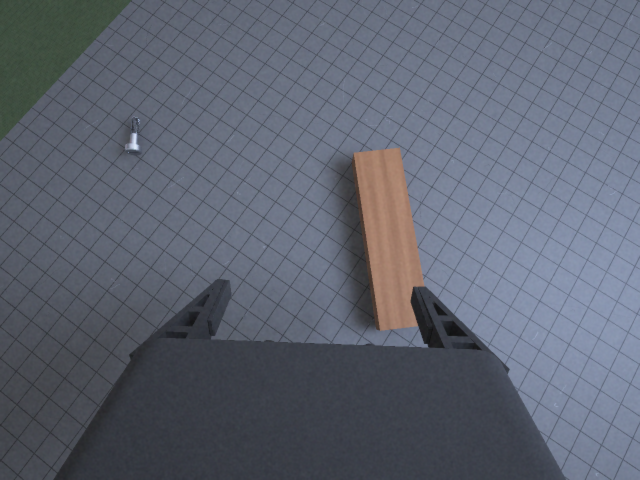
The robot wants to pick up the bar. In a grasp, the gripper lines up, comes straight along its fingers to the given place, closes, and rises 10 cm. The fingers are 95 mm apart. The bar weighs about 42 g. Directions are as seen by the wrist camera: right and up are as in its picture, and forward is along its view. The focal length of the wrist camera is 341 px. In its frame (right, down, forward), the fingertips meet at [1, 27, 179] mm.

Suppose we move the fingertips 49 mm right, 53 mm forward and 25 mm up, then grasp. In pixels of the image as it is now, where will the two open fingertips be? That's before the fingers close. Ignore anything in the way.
[323, 239] and [463, 244]

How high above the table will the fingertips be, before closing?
18 mm

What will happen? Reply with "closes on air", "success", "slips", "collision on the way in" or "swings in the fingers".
success
